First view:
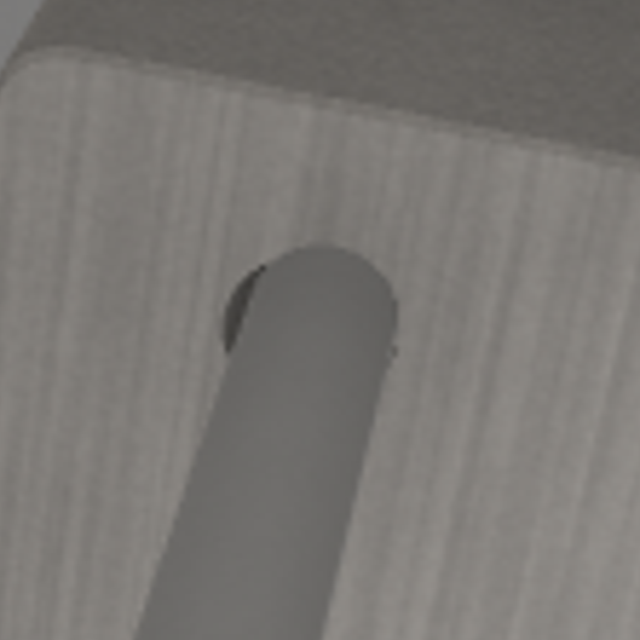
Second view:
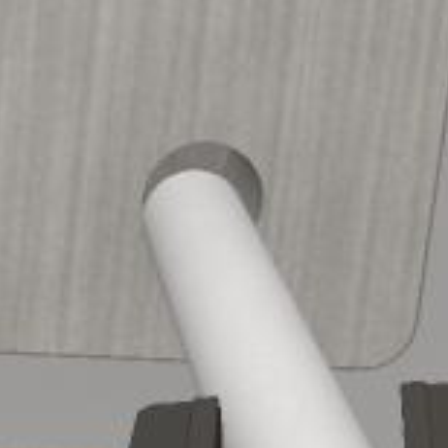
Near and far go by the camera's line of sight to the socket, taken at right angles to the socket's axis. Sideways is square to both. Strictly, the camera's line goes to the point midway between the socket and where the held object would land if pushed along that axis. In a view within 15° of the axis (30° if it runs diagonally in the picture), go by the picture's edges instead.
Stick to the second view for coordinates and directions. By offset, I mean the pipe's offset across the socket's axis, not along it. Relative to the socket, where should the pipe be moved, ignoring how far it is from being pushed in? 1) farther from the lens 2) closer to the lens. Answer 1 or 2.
2
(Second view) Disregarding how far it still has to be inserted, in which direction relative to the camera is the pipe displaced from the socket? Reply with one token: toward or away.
away
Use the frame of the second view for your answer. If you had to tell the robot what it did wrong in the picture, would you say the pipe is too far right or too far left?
I'd say it's too far left.
